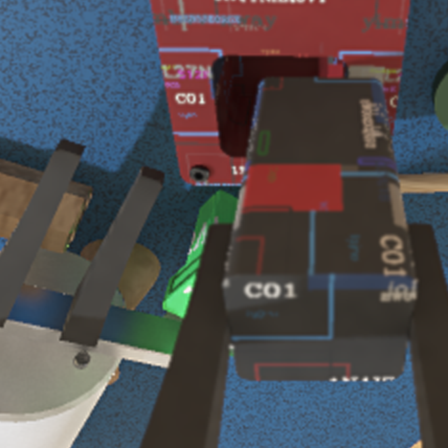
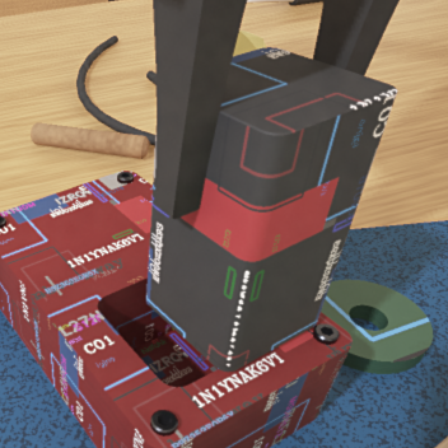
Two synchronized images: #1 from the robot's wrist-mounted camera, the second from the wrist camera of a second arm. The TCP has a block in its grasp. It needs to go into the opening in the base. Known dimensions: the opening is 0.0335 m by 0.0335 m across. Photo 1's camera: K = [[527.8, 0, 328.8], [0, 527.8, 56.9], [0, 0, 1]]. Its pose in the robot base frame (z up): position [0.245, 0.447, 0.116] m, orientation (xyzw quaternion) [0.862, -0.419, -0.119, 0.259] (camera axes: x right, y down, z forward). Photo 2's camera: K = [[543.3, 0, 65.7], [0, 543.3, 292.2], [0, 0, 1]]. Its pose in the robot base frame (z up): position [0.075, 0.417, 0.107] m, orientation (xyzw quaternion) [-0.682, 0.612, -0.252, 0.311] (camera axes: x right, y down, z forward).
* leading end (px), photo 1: (321, 125)
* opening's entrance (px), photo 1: (281, 110)
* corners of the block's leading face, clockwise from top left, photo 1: (258, 76), (383, 76), (376, 169), (265, 169)
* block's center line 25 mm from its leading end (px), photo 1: (320, 197)
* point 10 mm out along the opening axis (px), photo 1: (278, 137)
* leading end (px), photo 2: (228, 310)
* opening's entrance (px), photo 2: (184, 317)
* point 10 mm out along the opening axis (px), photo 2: (188, 287)
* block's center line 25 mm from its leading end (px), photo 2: (245, 226)
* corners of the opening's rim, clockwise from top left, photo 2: (90, 302), (193, 257), (285, 333), (171, 393)
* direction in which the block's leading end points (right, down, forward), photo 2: [0.06, 0.75, 0.66]
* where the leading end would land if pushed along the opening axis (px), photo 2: (228, 312)
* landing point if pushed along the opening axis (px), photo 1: (321, 124)
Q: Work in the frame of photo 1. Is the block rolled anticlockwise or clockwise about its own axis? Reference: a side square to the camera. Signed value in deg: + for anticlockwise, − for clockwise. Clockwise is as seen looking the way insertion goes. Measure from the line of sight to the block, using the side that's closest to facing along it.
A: 0
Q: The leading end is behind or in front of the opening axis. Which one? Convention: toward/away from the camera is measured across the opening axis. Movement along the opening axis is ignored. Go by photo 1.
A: behind
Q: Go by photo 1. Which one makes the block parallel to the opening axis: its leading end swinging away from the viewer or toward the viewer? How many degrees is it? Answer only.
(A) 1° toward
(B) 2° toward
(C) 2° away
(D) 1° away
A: B
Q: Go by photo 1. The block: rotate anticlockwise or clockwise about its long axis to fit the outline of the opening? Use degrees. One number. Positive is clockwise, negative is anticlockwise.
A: 1
